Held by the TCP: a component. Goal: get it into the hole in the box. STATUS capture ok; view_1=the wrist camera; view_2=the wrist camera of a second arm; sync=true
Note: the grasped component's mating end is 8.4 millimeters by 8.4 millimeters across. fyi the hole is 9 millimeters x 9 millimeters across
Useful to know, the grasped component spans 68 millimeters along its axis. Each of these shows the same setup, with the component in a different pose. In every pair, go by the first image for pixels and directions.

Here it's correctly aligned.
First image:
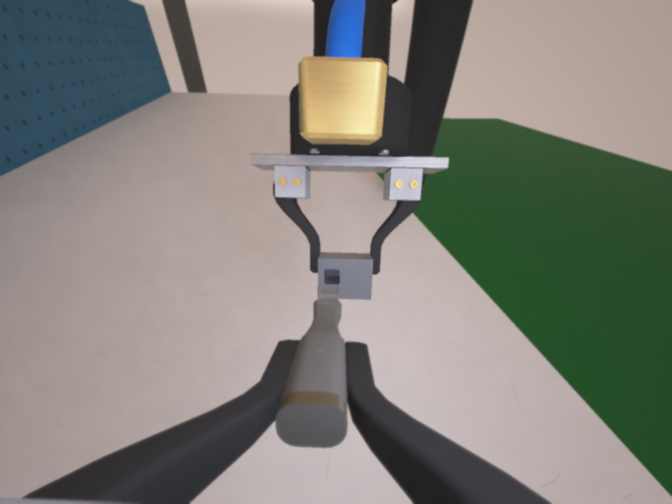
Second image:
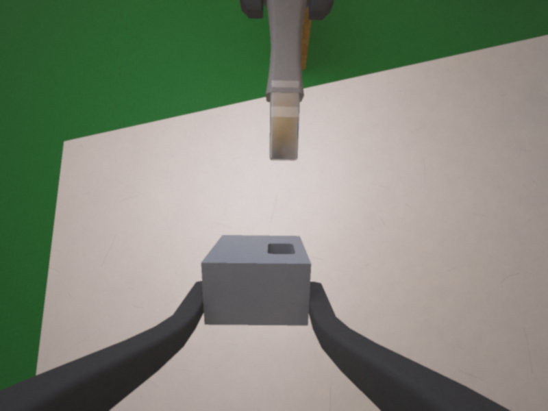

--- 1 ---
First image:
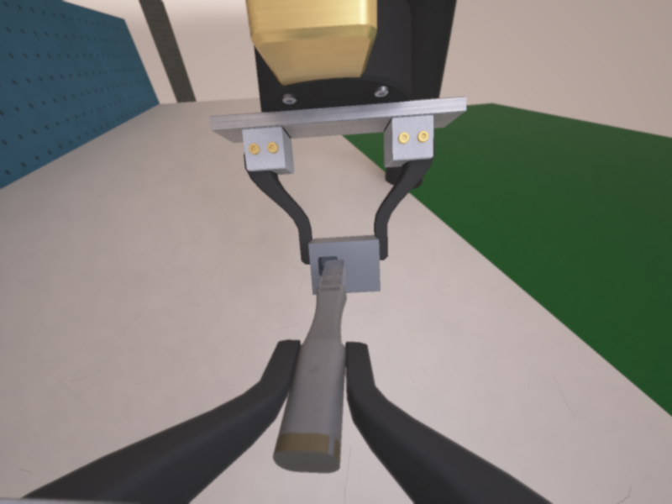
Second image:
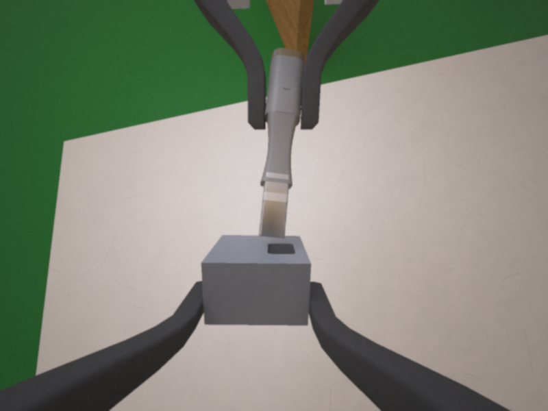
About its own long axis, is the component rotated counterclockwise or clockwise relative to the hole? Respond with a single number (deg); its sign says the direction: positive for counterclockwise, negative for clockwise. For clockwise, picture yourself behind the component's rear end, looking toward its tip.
4
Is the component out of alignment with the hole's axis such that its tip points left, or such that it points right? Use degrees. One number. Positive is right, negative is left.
4
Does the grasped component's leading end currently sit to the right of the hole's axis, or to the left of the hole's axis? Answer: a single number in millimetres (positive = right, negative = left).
3.4
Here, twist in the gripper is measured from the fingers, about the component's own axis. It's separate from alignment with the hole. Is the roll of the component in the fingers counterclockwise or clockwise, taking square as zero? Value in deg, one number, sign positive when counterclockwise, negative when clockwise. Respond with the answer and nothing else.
9
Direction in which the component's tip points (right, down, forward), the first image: [0.08, -0.49, 0.87]
